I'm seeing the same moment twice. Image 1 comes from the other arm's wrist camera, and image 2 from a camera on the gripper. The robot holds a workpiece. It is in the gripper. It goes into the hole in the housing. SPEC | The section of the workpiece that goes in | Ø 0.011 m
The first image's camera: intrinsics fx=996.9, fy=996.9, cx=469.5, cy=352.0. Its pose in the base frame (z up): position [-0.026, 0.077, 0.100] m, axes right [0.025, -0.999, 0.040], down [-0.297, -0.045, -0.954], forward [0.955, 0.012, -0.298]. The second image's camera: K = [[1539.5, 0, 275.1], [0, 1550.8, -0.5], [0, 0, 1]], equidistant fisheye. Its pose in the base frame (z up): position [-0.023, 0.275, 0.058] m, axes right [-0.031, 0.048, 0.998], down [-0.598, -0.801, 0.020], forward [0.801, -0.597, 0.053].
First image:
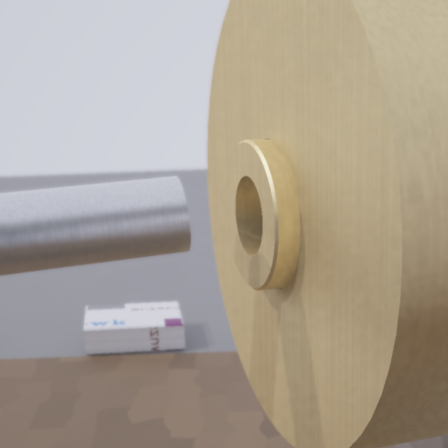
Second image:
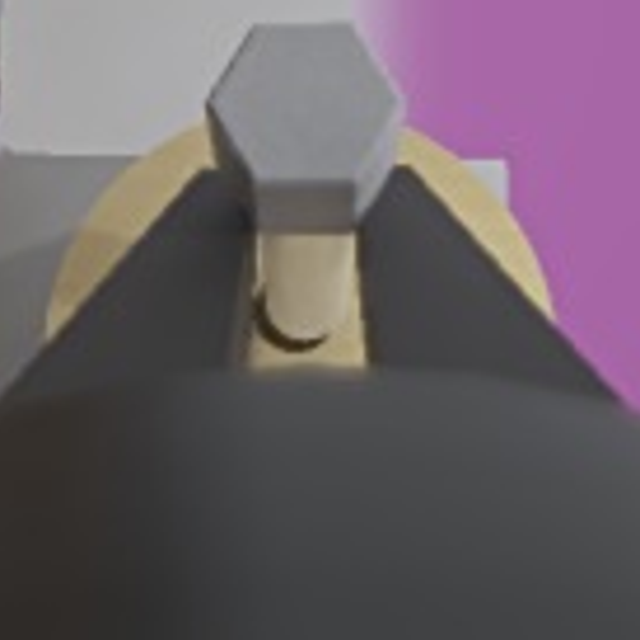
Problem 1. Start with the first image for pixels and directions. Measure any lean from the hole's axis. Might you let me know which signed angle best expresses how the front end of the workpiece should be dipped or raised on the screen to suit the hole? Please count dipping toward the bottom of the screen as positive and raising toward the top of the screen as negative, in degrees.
+3°
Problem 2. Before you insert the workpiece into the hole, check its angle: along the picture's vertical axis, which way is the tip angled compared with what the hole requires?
Up
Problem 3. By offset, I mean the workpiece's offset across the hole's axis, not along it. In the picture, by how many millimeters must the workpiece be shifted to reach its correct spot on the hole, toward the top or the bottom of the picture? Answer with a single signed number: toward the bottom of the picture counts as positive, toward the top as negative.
+1 mm
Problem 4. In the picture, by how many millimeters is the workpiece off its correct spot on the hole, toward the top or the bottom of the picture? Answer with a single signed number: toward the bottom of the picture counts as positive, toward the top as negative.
-1 mm
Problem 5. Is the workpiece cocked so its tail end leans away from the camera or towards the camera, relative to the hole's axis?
Away
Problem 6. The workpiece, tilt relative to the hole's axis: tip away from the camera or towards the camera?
Towards
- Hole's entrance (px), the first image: (248, 216)
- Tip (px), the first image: (181, 214)
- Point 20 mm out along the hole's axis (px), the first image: (111, 223)
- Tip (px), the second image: (306, 300)
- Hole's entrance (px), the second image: (295, 310)
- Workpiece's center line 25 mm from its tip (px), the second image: (306, 247)
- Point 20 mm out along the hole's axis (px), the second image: (305, 286)
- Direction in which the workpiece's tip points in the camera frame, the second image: [0.02, 0.43, 0.90]
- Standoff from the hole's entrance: 10 mm
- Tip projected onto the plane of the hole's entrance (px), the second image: (301, 311)
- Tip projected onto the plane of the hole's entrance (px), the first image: (248, 210)
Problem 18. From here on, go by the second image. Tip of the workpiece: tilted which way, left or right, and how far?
4° to the right
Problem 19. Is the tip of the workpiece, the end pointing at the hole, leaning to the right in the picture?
Yes
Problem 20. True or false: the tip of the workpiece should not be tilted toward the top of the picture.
False
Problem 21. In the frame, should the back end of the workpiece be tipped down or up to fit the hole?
down
